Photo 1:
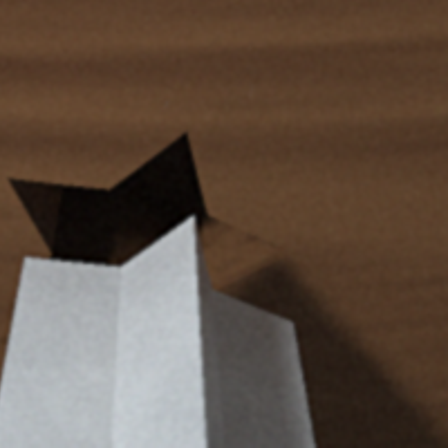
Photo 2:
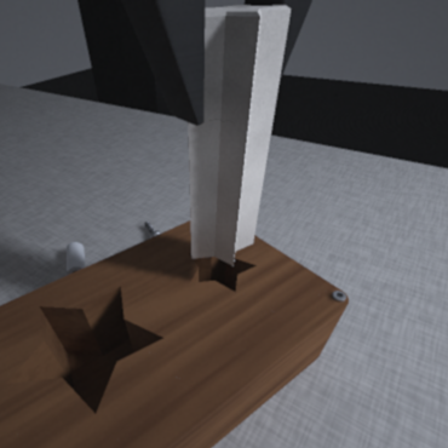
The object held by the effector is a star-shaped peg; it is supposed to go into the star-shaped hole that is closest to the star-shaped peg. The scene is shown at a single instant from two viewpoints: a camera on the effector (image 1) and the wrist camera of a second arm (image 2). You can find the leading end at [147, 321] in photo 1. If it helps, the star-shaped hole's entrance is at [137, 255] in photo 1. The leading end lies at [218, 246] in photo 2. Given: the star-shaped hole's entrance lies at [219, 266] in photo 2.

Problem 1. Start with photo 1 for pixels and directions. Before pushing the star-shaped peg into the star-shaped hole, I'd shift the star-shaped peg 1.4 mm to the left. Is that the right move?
Yes. It's already straight, so go ahead.
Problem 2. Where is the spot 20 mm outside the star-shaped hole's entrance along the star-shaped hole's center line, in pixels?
[134, 347]
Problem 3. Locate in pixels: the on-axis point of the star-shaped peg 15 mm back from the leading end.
[146, 400]
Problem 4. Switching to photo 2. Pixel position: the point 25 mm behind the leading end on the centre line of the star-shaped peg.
[221, 201]
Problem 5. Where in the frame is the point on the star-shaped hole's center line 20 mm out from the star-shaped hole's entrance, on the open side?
[221, 236]
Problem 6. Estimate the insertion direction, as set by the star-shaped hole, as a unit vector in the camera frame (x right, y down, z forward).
[0.04, 0.69, 0.72]
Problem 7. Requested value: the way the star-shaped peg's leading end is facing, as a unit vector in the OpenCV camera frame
[0.04, 0.69, 0.72]
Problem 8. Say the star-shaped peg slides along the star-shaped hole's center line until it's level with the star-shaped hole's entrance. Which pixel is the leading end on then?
[217, 267]
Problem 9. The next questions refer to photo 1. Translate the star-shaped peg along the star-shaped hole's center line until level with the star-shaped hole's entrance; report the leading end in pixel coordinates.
[148, 256]
